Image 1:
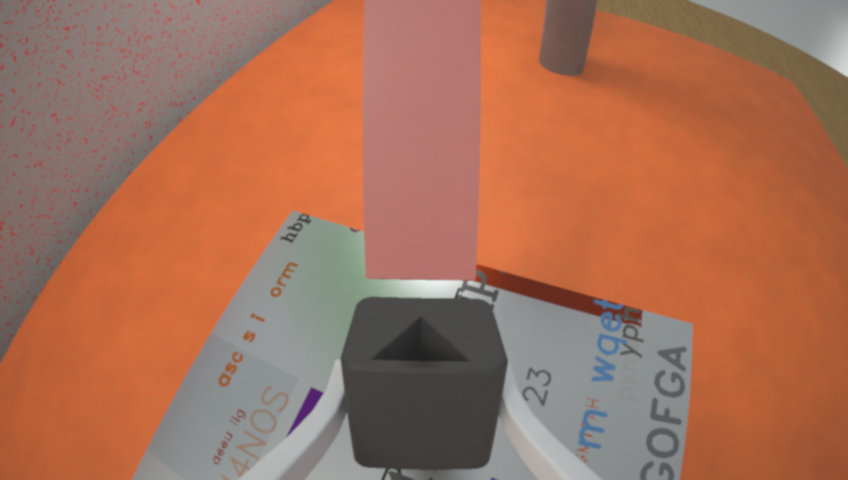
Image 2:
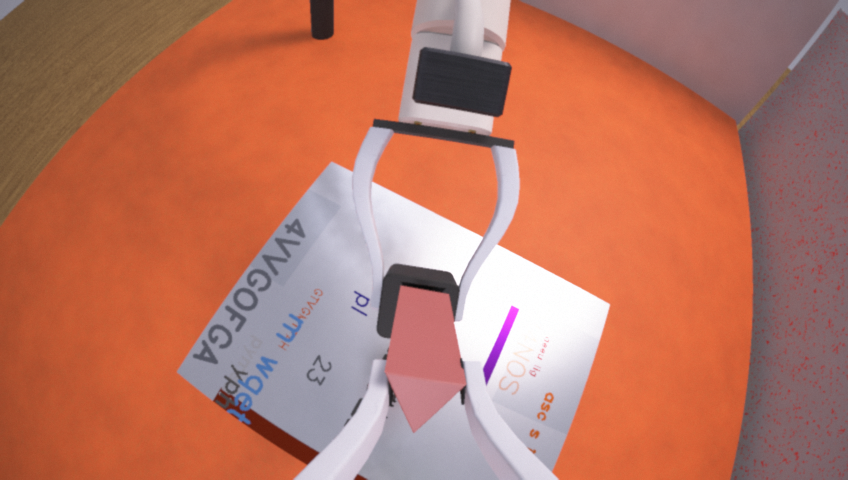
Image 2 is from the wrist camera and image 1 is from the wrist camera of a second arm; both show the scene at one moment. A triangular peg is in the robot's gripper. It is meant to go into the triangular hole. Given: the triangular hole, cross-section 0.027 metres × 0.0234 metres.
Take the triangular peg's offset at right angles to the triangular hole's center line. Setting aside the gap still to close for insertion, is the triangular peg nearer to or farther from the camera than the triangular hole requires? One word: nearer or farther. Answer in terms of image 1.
nearer
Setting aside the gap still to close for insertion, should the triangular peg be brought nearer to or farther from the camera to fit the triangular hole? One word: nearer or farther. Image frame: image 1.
farther
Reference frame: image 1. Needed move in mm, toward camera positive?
-3 mm
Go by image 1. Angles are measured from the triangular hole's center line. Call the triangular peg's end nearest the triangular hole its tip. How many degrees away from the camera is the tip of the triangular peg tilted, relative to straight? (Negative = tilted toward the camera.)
-6°
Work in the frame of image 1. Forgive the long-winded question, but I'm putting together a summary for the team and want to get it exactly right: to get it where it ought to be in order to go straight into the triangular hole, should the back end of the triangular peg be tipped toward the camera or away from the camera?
Toward
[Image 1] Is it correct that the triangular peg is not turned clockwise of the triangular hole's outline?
No
